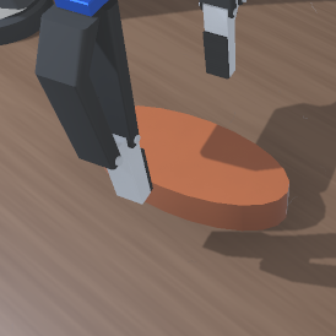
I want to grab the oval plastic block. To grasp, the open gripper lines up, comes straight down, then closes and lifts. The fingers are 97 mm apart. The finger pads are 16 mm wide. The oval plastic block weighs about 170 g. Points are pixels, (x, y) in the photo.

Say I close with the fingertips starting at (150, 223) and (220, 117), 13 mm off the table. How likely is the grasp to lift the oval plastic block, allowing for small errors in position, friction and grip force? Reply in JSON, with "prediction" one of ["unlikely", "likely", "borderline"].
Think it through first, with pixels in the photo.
Way in: clear.
The fingers overlap it by 14 mm from their tips.
Width at the pads: 60 mm
Once gripped, the pads press on it head-on.
Weight: about 170 g
Center of mass: (188, 165), 1 mm horizontally from the middle of where it's gripped
The pads can hold that.
Answer: {"prediction": "likely"}
